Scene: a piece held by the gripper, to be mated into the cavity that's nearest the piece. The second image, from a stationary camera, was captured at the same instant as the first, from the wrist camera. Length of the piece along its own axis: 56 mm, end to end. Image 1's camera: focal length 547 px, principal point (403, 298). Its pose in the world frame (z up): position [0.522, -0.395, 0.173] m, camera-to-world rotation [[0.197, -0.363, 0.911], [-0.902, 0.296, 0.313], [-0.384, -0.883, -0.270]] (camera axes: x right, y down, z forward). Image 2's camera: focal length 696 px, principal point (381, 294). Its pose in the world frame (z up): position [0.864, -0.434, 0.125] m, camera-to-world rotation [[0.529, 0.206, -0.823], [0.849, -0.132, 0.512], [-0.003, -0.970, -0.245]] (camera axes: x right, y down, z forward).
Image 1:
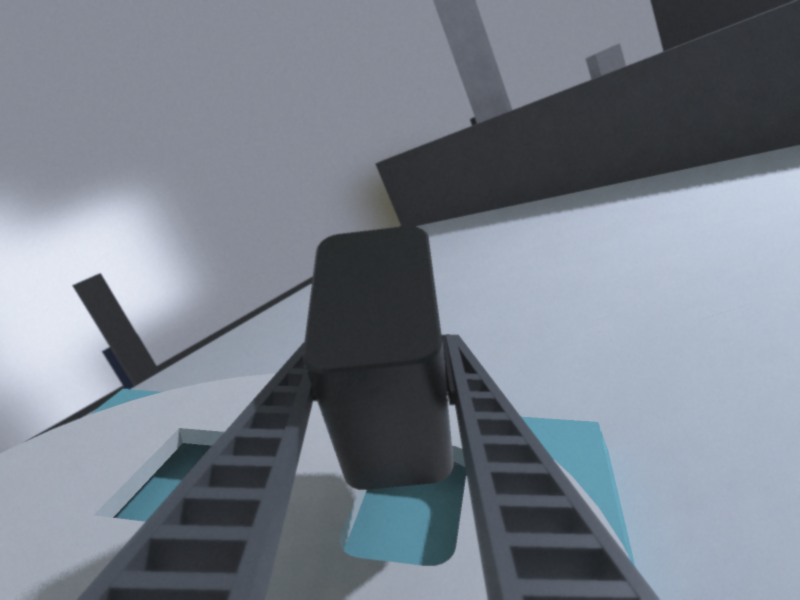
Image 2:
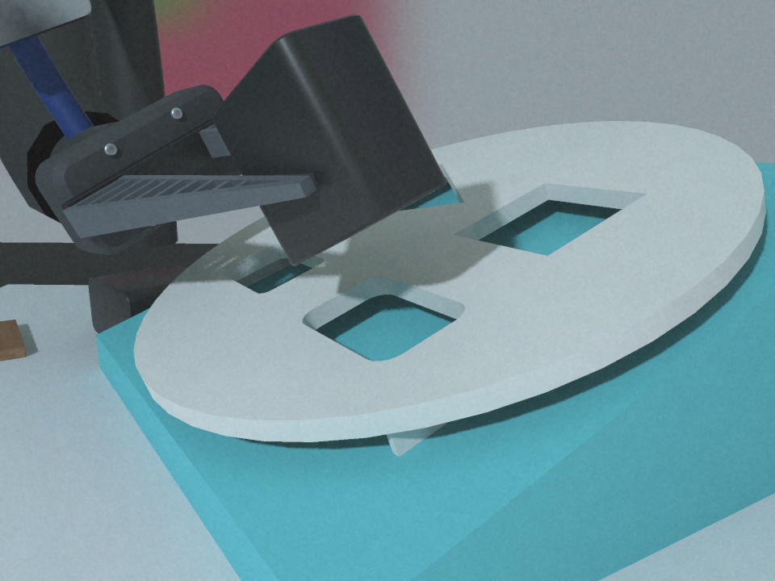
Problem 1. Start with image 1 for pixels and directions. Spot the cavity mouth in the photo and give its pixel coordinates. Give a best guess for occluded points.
(409, 494)

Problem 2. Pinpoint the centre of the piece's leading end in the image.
(396, 411)

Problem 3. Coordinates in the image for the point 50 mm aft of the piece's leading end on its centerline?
(374, 302)

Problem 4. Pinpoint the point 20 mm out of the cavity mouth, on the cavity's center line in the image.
(407, 446)

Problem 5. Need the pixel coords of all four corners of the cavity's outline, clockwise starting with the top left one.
(378, 439), (470, 446), (452, 569), (332, 554)

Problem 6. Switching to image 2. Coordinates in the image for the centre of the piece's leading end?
(366, 227)

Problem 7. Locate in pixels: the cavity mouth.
(378, 313)

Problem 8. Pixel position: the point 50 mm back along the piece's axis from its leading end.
(290, 85)

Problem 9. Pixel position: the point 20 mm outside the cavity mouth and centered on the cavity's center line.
(360, 261)

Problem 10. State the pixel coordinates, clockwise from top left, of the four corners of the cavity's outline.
(294, 319), (376, 273), (475, 307), (381, 367)

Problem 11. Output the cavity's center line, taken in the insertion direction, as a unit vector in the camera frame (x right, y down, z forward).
[0.30, 0.86, 0.41]

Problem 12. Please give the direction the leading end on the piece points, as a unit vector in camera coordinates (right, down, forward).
[0.47, 0.88, 0.09]

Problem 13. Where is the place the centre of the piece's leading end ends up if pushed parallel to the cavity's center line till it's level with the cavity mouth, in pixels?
(394, 311)

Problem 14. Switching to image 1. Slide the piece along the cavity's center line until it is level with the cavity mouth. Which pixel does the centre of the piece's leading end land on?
(400, 485)

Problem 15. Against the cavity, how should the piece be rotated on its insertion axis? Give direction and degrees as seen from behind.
Clockwise 12°

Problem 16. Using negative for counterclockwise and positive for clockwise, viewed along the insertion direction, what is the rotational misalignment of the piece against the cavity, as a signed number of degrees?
-12°

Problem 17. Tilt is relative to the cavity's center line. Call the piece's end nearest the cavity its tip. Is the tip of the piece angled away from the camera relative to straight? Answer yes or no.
yes

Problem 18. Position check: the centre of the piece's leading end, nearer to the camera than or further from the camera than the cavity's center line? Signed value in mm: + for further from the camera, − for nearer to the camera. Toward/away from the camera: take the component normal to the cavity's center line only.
5

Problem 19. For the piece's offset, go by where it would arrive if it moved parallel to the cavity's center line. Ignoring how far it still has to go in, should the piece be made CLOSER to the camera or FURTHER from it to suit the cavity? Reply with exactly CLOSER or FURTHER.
CLOSER

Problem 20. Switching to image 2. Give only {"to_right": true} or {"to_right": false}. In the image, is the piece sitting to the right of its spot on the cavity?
{"to_right": true}
